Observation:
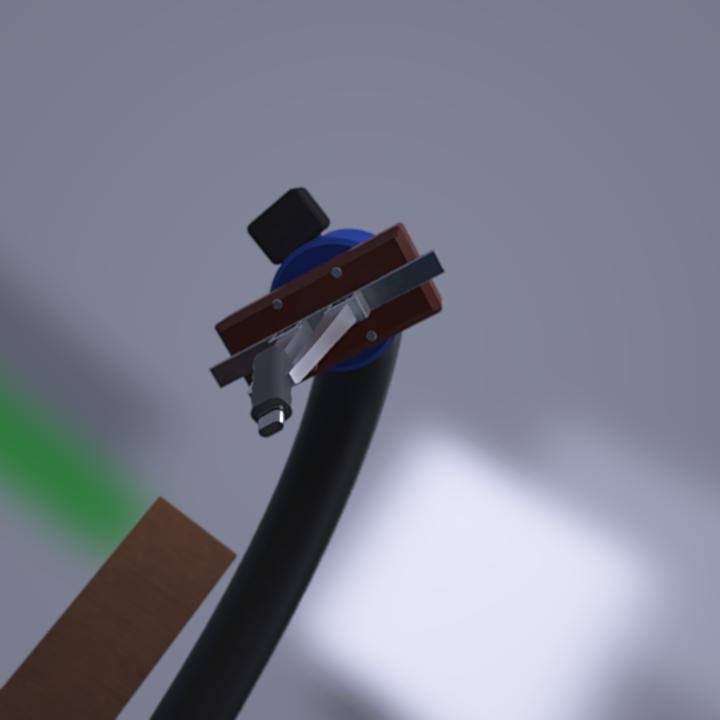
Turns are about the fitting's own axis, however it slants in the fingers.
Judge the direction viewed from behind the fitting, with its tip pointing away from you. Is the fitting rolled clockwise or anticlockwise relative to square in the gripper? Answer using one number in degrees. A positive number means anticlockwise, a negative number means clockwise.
-3
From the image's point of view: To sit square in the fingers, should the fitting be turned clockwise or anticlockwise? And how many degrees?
3° clockwise
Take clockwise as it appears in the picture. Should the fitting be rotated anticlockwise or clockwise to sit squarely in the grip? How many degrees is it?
3° clockwise
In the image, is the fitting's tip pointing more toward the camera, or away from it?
toward
